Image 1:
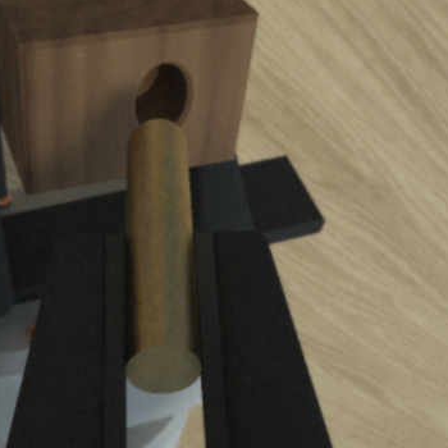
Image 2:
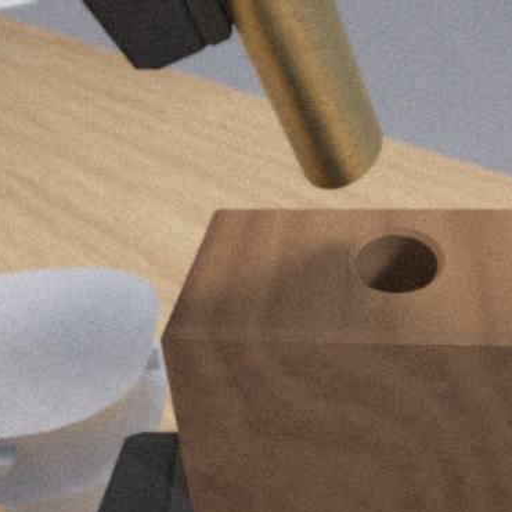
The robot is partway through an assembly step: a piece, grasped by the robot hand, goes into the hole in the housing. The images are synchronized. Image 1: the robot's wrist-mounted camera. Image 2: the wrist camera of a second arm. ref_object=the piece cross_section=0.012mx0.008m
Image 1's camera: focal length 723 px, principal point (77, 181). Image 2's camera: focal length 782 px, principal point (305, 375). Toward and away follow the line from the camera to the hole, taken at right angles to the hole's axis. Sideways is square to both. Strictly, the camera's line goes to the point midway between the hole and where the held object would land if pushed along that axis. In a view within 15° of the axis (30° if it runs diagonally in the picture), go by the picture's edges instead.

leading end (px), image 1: (156, 149)
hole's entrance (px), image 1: (162, 102)
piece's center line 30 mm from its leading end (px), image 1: (162, 356)
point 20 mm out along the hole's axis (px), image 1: (220, 182)
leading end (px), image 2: (341, 148)
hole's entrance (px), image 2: (396, 257)
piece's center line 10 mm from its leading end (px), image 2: (301, 51)
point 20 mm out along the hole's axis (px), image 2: (402, 50)
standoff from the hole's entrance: 11.3 mm
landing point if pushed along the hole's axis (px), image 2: (343, 256)
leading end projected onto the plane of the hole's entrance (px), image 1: (128, 106)
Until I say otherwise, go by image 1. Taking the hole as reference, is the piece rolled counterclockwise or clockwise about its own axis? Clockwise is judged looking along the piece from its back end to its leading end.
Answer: counterclockwise
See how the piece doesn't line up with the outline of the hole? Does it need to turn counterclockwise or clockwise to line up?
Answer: clockwise
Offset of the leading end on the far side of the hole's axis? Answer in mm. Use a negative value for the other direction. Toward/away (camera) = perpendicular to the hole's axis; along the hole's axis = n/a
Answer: -2.9
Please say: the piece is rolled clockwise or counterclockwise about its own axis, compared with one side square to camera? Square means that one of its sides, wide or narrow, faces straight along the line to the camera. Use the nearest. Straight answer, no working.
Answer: clockwise
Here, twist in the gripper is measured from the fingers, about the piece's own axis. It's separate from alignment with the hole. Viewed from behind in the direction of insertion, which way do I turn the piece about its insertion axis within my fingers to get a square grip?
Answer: Anticlockwise
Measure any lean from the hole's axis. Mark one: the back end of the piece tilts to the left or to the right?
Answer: left
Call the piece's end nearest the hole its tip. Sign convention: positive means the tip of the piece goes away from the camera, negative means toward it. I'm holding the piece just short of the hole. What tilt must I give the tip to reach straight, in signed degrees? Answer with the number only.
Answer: 2
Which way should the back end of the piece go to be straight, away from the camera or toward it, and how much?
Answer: Toward the camera, 2 degrees.
